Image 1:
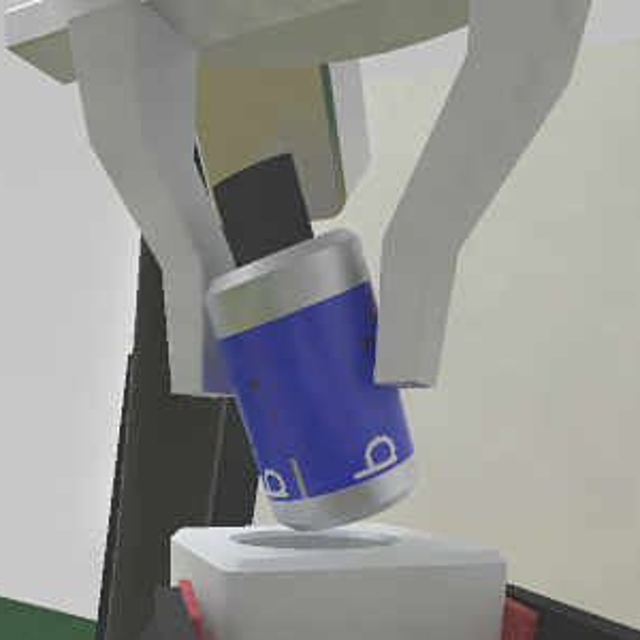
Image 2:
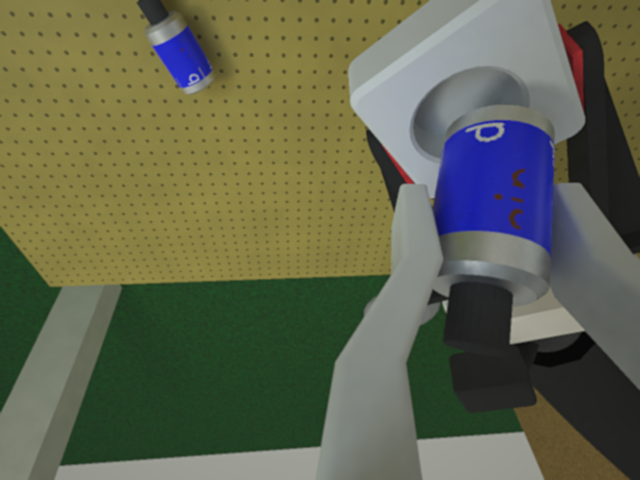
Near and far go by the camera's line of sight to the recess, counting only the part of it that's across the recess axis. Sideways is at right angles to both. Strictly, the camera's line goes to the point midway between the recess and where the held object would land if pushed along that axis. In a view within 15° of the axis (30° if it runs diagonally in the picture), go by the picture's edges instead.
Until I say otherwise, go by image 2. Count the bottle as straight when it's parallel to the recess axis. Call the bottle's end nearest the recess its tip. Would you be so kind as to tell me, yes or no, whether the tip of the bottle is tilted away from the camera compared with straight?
No
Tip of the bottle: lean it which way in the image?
Left
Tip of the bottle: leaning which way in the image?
Right
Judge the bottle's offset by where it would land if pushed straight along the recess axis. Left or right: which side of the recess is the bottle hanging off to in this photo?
right
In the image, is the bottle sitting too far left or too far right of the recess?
Right
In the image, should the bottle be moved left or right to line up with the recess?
Left
